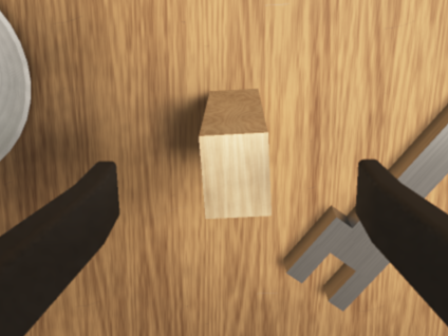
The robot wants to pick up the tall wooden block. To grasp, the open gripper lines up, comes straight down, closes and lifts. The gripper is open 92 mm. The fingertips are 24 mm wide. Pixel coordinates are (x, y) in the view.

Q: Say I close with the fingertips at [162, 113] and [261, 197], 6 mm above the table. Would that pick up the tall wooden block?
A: No
